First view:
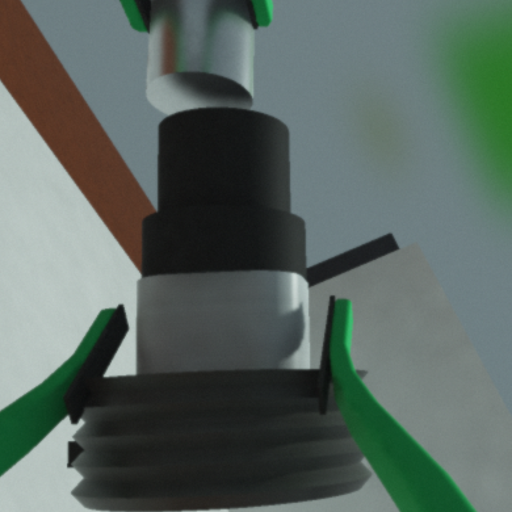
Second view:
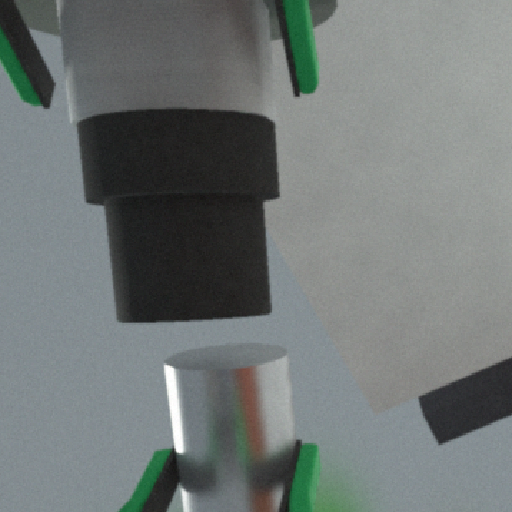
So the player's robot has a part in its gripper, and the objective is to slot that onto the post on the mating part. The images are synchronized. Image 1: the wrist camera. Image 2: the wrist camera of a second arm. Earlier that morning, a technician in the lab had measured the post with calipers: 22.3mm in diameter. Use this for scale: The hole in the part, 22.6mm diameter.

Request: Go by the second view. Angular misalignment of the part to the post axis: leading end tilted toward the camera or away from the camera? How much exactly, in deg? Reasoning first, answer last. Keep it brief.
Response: If it were straight, the part would be seen about 81° from end-on
It's seen about 88° from end-on
Its back end leans 88 - 81 = 7° away from the camera, so its leading end points toward the camera
Answer: toward, 7°
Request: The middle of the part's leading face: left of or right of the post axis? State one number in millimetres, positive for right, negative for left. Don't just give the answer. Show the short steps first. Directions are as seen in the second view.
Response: Leading end at [196, 317], post at [227, 356]
Gap along the axis ≈ 7.1 mm
Pushed straight on, it lands at [200, 355]
Its miss has a component of 26.1 px left
Scale that way ≈ 5.58 px/mm
Offset = 26.1 / 5.58 = 4.7 mm
Answer: -4.7
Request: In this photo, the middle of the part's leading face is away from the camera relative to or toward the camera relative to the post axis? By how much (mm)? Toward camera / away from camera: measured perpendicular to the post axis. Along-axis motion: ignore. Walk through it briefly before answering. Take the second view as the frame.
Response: The second view: leading end at [196, 317], post at [227, 356]
The first view: leading end at [224, 130], post at [200, 98]
Let g be the gap along the axis, d the offset away from the second view's camera, and s the offset to the right in the second view
s ≈ -4.7 mm
In the second view it looks 7.5 mm out along the axis: 0.98 g + 0.2 d = 7.5
In the first view it looks 5.3 mm across the axis (right is positive): 0.51 d - 0.86 s = 5.3
Solving: g = 7.1 mm, d = 2.5 mm
Answer: away, 2.5 mm
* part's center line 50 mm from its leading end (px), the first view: [226, 363]
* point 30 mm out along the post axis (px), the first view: [195, 229]
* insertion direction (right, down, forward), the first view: [-0.04, -0.96, 0.28]
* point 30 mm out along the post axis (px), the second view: [207, 186]
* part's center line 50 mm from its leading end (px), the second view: [169, 24]
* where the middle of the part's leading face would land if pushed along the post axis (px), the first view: [225, 100]
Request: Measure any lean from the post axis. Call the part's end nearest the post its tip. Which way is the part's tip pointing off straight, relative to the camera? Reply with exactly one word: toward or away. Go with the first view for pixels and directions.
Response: toward
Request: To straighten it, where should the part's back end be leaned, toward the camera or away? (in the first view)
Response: It should be leaned toward the camera.
